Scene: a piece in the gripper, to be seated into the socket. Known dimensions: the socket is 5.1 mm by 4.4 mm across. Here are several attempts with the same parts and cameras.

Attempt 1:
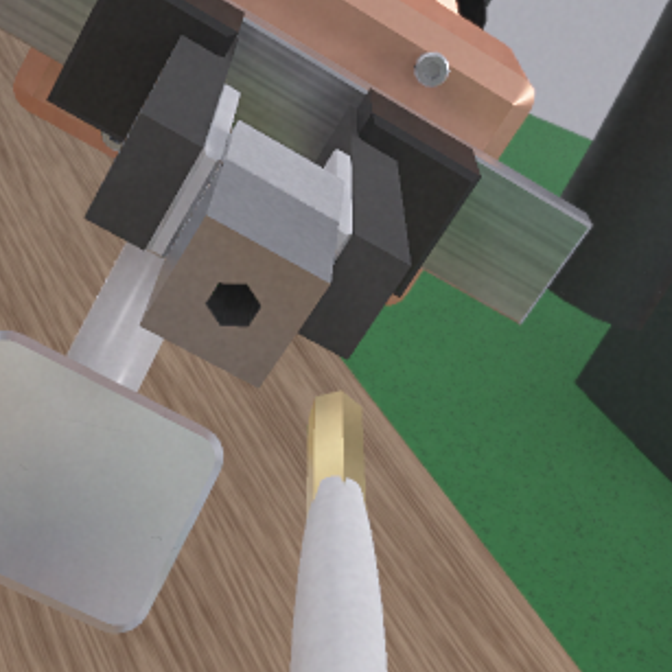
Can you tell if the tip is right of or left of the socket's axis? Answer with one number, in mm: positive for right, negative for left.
+11

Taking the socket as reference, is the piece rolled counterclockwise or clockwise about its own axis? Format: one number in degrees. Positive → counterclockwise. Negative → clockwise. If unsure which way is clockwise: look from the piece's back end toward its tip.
+15.9

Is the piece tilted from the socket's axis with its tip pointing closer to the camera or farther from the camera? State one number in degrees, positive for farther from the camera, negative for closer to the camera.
+1.1

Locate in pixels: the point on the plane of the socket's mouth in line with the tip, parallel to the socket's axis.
(345, 318)

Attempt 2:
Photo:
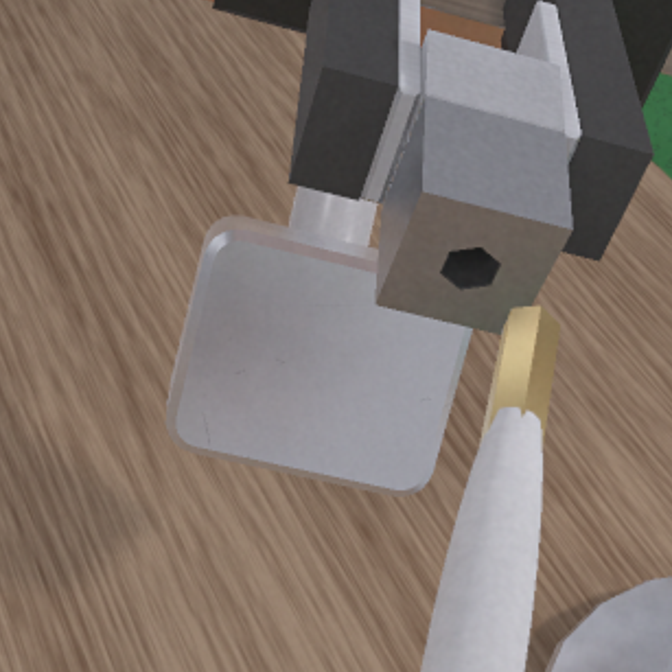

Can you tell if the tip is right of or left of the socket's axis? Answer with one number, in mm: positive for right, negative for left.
+5

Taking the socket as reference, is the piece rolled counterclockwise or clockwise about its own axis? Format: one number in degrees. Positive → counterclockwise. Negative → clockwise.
+2.4

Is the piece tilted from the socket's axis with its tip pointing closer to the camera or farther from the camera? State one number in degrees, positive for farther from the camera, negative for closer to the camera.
+7.1

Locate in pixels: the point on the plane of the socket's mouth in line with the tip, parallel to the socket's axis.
(528, 244)

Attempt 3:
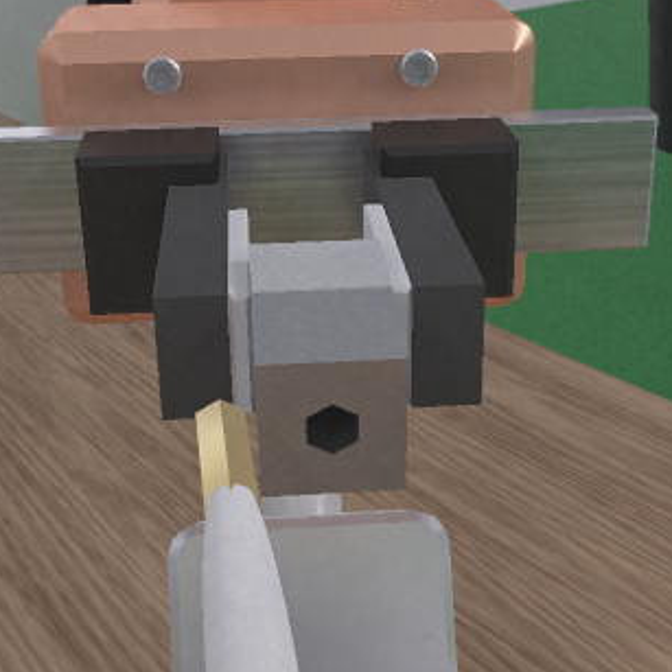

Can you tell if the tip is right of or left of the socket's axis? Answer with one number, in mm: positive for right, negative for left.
-10

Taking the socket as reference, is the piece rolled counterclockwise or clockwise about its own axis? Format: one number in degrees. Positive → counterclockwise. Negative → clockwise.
0.0

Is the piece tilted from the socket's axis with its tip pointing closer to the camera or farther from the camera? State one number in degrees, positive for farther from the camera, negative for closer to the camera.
+0.1

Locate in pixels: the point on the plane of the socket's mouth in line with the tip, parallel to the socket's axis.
(220, 404)

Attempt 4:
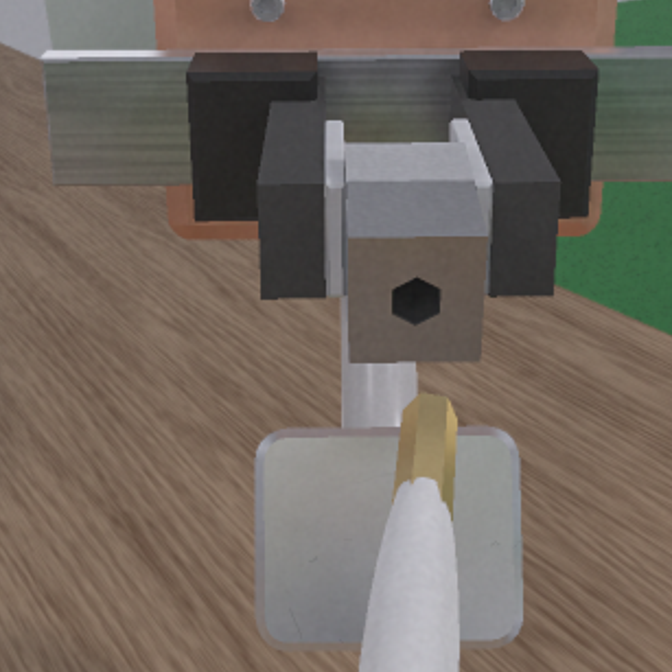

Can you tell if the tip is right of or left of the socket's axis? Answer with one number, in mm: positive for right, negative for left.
0

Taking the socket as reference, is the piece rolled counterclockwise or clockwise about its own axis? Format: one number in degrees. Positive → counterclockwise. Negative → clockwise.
+22.0

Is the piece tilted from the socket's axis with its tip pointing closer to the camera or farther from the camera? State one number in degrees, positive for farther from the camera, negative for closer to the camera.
+0.9

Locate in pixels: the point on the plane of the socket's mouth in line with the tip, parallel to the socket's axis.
(416, 302)

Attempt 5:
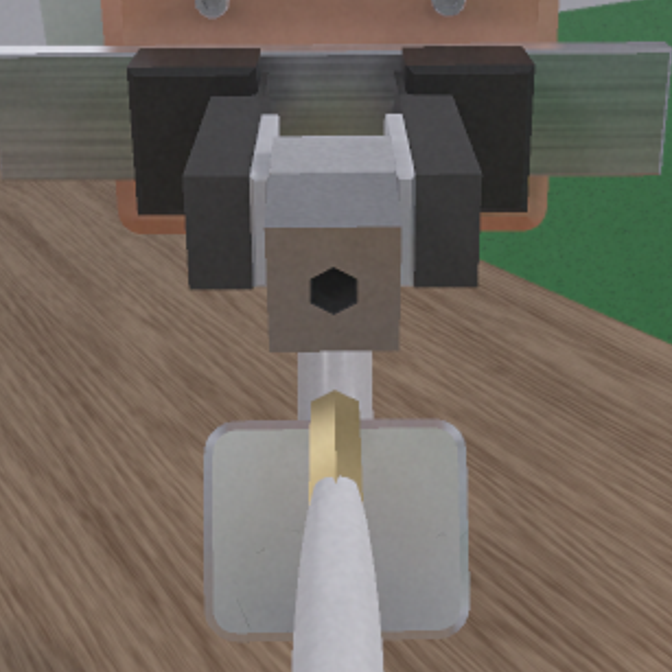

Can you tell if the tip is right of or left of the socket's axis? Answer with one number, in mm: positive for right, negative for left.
0

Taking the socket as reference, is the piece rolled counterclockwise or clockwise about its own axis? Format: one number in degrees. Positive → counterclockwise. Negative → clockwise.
0.0

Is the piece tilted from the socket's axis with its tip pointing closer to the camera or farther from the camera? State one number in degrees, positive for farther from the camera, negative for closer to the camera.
0.0

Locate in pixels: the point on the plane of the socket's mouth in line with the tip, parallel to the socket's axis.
(333, 291)

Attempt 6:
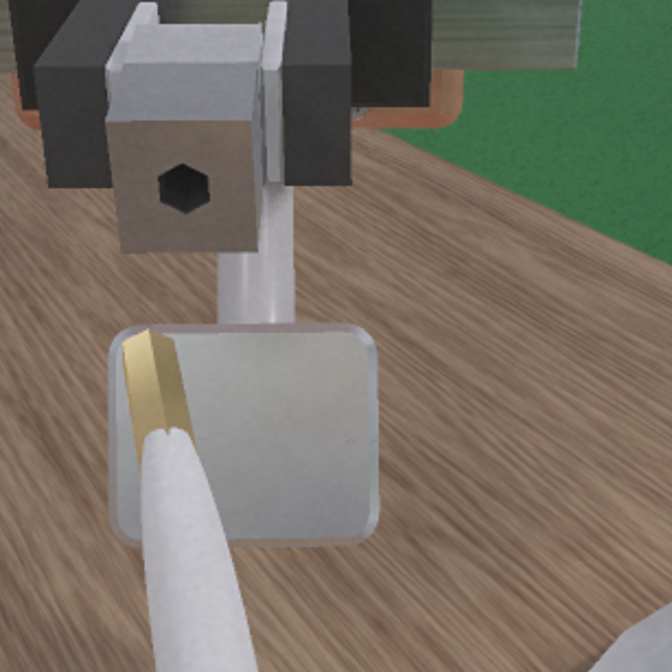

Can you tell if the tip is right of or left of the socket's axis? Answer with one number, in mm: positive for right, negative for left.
0

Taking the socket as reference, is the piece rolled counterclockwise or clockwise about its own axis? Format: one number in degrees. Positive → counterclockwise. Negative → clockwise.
-5.6

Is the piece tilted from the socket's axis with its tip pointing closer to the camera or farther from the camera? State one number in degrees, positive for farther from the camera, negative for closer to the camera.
-0.1

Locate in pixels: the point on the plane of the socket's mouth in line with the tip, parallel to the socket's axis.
(174, 213)

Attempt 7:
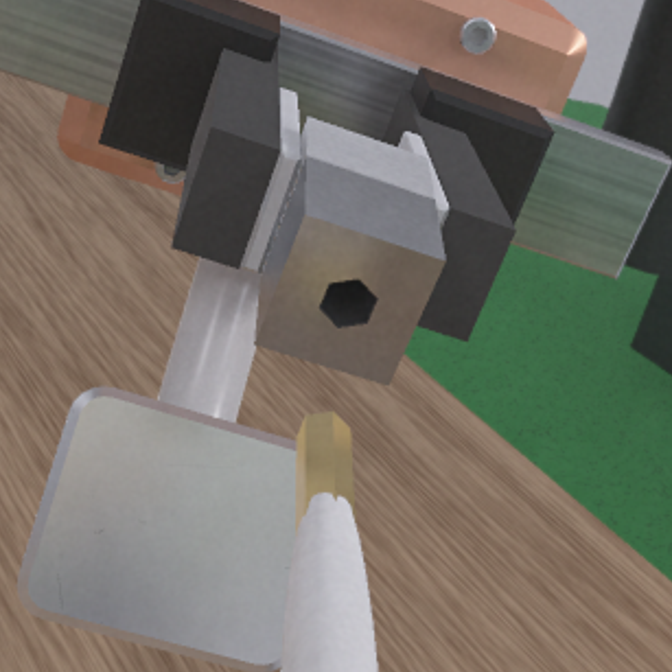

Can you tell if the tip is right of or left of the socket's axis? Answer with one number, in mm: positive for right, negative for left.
-2

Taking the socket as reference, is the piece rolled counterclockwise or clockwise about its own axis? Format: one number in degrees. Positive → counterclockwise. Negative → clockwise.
+0.2

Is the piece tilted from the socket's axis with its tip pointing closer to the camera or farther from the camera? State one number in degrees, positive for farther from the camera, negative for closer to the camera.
+2.0

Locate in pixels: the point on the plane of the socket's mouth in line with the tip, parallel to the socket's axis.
(323, 365)

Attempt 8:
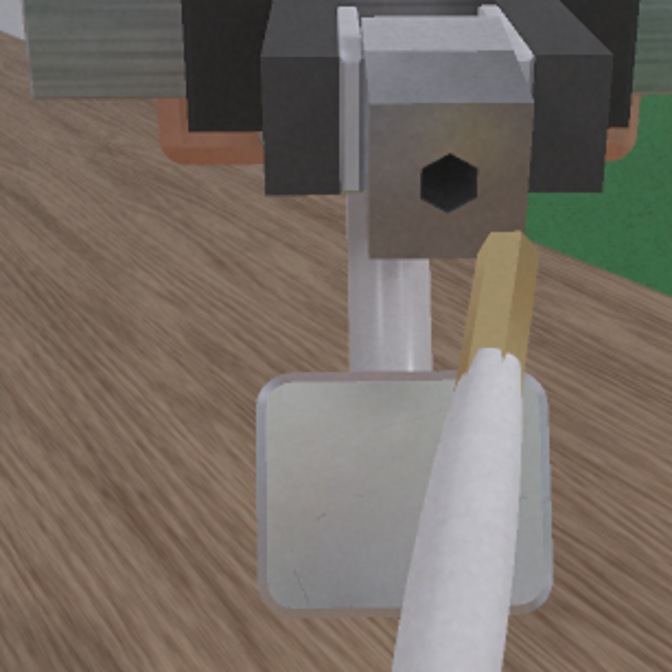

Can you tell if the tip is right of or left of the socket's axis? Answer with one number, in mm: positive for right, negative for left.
+3

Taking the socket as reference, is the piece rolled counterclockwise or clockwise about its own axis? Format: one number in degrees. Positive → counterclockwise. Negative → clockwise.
-20.4

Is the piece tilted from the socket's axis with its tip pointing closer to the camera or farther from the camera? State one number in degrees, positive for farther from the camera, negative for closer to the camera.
-14.1

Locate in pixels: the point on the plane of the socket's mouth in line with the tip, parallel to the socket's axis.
(492, 191)
